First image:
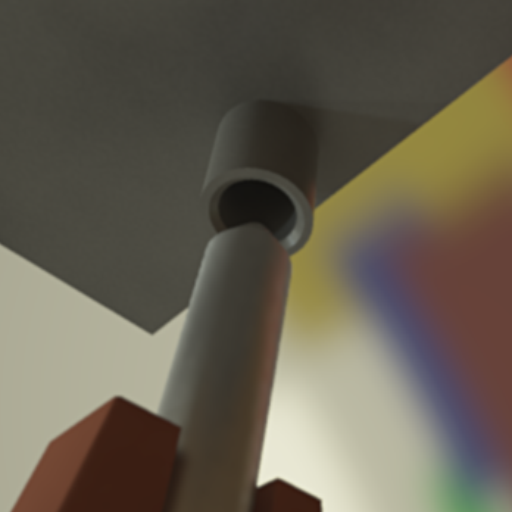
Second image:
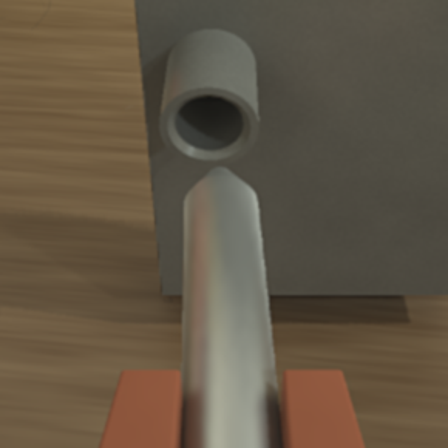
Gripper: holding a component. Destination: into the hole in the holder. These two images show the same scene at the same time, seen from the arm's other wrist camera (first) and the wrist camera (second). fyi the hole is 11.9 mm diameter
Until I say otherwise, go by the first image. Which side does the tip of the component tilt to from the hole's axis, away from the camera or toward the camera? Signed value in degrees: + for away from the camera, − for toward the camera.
1
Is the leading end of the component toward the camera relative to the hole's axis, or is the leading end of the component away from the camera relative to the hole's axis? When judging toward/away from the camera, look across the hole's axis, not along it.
Toward
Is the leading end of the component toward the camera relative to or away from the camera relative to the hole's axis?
Toward
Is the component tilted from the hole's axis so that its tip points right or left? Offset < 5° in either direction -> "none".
none
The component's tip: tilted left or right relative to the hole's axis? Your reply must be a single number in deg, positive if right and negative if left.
2
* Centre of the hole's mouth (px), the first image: (257, 218)
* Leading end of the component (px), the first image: (256, 233)
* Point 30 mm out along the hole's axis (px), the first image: (232, 367)
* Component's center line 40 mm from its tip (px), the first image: (201, 471)
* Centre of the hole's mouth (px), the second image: (209, 128)
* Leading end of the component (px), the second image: (219, 175)
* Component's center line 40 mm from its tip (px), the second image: (230, 402)
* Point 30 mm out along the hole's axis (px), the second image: (203, 264)
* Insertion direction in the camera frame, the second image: [0.00, -0.59, 0.81]
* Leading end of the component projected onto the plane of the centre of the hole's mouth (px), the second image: (220, 143)
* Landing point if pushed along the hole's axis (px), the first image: (261, 197)
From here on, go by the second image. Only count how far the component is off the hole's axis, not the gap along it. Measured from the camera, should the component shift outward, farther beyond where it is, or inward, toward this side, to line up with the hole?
Inward
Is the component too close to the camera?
No.
